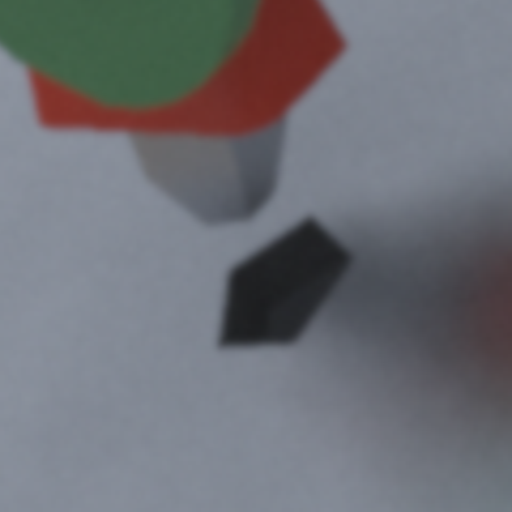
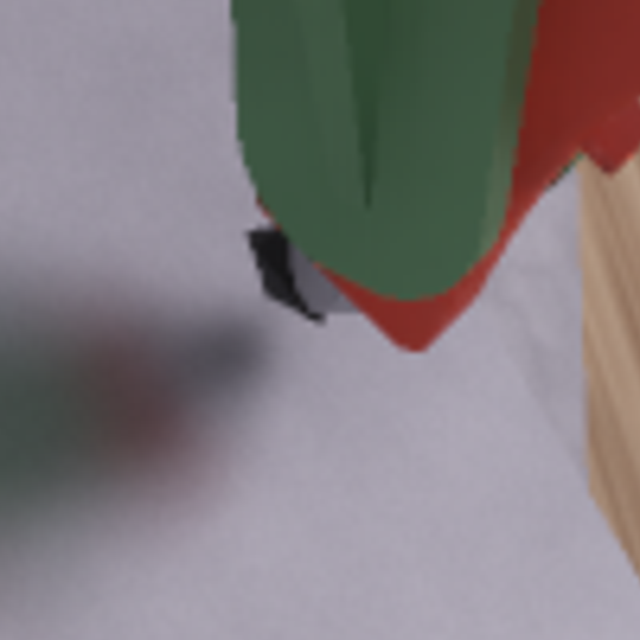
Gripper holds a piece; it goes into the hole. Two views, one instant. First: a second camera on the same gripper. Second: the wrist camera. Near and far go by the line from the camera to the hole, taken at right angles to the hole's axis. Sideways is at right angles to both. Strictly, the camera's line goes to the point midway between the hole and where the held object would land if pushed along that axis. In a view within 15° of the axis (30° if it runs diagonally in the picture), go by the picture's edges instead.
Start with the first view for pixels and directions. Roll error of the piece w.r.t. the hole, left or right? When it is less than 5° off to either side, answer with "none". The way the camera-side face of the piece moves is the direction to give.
Right
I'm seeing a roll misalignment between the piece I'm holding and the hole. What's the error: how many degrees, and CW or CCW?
16° CCW
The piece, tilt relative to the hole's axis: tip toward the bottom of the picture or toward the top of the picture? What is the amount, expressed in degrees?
Down, 21°
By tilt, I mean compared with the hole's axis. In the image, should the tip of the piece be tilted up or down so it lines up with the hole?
up
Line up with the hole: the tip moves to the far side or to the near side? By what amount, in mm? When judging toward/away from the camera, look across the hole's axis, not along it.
Near side, 4 mm
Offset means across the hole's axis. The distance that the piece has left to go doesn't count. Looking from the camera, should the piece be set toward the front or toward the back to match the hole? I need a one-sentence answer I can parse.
It should be set toward the front.
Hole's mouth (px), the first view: (280, 286)
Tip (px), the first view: (236, 205)
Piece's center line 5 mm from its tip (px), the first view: (211, 139)
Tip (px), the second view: (321, 292)
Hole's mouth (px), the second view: (291, 270)
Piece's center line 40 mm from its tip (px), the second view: (559, 28)
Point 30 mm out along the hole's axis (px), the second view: (547, 80)
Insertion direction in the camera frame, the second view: [-0.66, 0.49, 0.56]
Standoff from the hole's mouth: 4 mm
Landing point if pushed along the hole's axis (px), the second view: (293, 313)
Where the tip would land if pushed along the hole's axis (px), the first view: (270, 238)
